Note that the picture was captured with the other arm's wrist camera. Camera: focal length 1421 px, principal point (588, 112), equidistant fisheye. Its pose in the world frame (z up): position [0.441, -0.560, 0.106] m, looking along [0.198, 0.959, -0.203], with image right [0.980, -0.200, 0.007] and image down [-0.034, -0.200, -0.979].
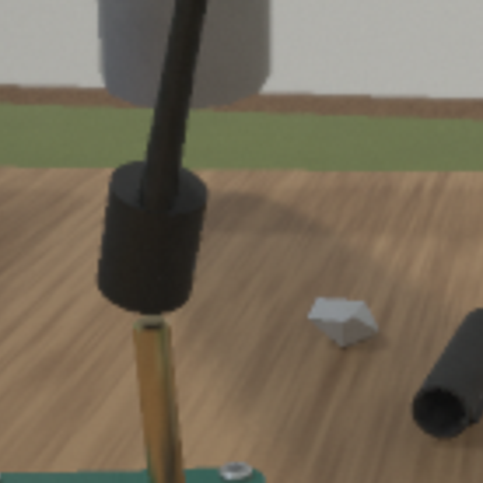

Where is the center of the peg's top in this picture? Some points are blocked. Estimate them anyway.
(150, 319)

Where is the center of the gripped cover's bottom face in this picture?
(143, 286)

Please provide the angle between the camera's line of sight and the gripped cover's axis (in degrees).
54.8

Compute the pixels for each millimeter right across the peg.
6.4

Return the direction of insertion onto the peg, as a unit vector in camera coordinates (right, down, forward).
[-0.01, 0.98, 0.20]

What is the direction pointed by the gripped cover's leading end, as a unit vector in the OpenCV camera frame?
[-0.28, 0.87, 0.41]

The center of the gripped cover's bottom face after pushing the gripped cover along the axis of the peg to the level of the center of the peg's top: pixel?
(146, 313)

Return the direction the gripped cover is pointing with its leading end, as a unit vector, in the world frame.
[-0.22, 0.27, -0.94]

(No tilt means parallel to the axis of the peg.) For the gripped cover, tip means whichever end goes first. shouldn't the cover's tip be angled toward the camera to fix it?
yes

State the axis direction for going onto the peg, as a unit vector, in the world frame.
[0.00, 0.00, -1.00]

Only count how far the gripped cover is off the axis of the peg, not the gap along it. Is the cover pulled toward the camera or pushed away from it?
pushed

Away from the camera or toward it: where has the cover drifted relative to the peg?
Away from it

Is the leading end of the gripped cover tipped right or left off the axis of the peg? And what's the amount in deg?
10.9° left

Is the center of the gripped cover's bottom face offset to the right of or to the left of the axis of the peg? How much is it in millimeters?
1 mm left
